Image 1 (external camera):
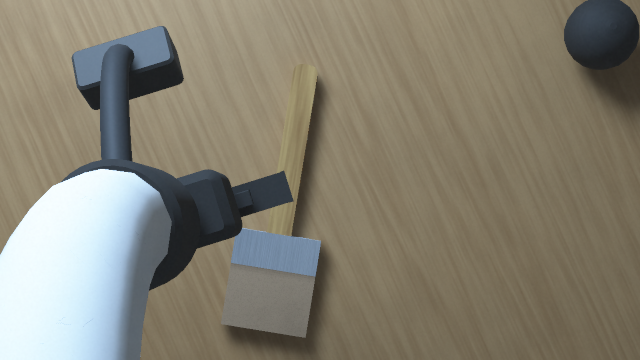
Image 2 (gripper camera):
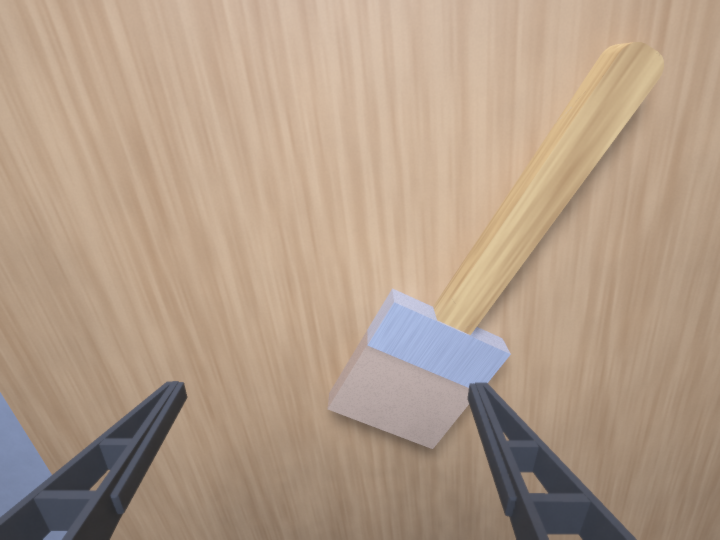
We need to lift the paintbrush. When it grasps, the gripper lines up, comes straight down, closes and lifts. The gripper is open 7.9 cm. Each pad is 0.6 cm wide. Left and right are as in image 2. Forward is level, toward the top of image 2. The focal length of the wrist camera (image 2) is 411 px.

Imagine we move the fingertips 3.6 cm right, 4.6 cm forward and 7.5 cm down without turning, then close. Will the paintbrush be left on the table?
Yes.

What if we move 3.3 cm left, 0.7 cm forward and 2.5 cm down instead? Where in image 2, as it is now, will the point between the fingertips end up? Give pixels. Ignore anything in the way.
(233, 319)

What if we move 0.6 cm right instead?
(348, 389)

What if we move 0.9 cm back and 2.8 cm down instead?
(334, 355)
